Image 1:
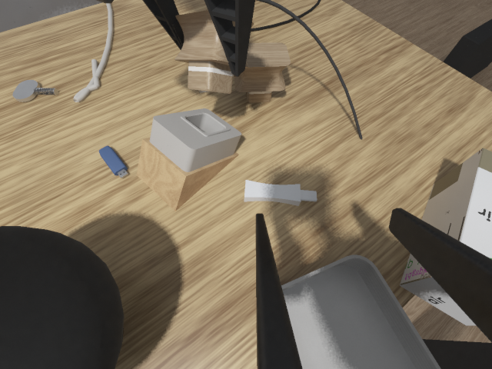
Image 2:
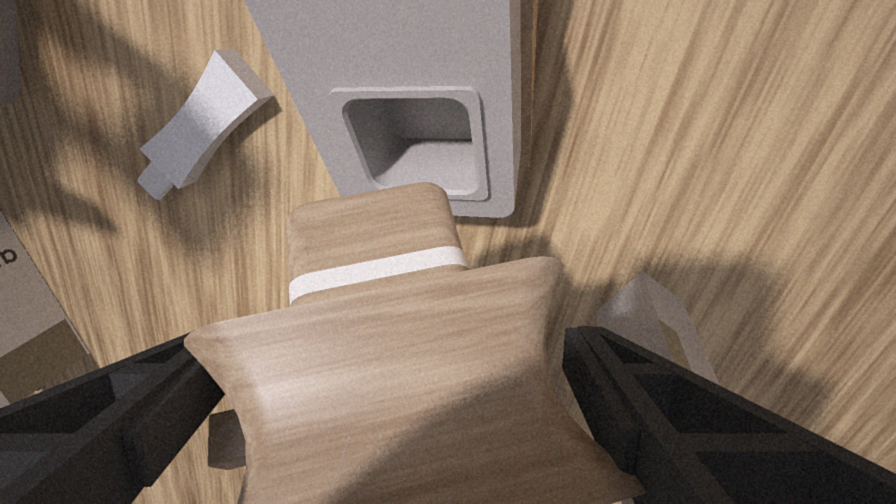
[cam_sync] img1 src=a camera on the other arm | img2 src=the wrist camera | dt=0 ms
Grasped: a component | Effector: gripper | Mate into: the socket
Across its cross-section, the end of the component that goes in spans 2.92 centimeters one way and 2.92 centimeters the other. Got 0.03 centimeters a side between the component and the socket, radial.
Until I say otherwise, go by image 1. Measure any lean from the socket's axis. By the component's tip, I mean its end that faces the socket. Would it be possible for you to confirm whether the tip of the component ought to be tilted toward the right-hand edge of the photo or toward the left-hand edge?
It ought to be tilted toward the left-hand edge.

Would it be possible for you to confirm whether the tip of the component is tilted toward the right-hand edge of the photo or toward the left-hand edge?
It is tilted toward the right-hand edge.

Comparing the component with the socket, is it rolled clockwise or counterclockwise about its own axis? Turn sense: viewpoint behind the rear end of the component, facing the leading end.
Clockwise

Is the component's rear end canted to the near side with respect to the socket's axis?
No

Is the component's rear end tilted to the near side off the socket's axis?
No

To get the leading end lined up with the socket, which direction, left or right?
Right

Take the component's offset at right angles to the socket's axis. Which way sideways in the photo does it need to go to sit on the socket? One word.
right

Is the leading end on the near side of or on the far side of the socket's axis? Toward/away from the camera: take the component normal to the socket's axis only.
Near side

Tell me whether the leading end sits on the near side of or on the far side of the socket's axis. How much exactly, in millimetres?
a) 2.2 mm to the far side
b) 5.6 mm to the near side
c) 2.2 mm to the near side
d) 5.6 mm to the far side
b
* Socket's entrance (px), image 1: (206, 122)
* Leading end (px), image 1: (209, 91)
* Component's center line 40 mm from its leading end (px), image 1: (213, 39)
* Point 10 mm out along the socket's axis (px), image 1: (208, 113)
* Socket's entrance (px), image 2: (414, 151)
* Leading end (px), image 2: (374, 234)
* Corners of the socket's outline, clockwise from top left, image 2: (340, 102), (466, 101), (477, 193), (374, 189)
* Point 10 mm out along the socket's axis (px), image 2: (405, 180)
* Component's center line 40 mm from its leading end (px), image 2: (412, 442)
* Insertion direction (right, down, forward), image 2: [0.17, -0.82, 0.55]
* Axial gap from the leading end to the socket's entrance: 31.7 mm
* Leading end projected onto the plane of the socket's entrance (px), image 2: (409, 129)
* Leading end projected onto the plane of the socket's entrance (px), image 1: (200, 123)

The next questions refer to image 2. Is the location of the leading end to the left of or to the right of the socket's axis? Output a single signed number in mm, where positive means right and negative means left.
-2.9

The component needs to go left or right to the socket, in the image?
Right

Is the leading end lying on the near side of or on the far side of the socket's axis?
Near side

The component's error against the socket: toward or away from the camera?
Toward
